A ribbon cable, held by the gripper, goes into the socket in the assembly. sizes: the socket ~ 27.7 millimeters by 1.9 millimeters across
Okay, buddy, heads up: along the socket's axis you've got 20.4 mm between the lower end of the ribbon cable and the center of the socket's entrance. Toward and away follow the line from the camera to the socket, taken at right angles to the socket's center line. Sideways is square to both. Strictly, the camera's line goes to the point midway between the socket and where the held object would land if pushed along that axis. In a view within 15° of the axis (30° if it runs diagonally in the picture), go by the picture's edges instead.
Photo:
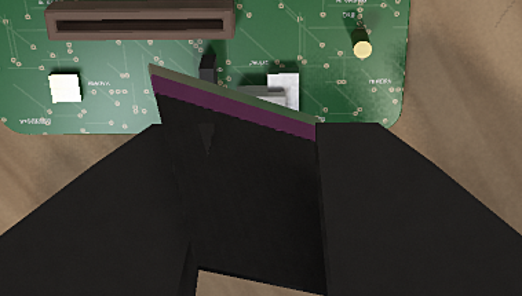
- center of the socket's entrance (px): (139,25)
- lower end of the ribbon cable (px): (237,93)
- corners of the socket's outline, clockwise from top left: (54,20), (222,19), (223,30), (56,31)
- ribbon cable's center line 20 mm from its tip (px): (270,161)
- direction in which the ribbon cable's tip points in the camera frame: [-0.25, -0.44, 0.86]
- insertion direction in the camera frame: [0.00, -0.46, 0.89]
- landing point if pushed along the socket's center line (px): (244,42)
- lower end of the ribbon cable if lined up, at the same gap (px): (113,74)
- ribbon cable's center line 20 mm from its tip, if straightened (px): (227,165)
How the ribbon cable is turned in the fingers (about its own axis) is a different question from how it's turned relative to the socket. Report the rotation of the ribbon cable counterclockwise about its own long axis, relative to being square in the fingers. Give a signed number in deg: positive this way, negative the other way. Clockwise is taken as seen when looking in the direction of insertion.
-25
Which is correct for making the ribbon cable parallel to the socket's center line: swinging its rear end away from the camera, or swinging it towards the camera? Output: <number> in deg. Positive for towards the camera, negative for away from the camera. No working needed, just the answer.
-6
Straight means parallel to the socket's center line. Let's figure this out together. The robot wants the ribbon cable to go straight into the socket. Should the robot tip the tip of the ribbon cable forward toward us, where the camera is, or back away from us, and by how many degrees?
Forward toward us, 6 degrees.
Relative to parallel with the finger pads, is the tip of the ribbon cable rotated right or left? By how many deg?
15° left
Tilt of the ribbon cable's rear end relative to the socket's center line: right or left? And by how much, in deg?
13° right
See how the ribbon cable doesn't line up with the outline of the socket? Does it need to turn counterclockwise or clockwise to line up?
counterclockwise
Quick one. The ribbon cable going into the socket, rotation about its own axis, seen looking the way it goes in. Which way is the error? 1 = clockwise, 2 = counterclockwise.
1
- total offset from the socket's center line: 17.6 mm
